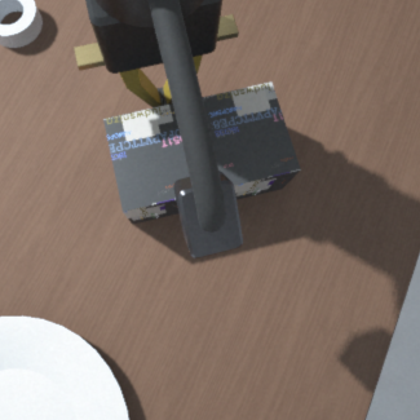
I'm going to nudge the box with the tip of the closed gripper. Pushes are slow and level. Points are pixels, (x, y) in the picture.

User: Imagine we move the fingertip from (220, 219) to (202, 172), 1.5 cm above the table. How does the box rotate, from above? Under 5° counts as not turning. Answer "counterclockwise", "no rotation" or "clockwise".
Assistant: no rotation
